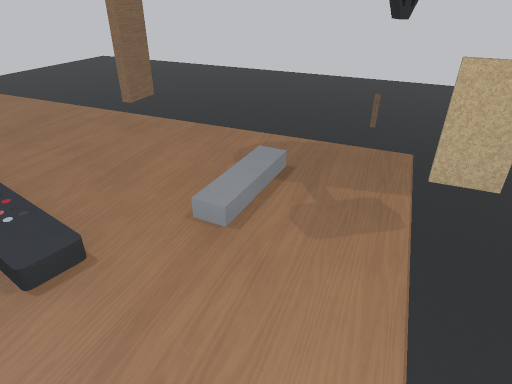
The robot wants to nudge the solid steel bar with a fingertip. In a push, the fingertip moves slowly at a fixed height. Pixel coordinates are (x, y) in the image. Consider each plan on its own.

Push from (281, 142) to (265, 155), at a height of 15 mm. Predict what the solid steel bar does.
It slides along with almost no turn.

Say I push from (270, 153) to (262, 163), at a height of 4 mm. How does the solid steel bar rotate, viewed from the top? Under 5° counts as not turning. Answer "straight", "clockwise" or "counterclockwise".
straight

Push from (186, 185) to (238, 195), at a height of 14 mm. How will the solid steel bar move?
It slides, and turns counterclockwise by about 25° (seen from above).
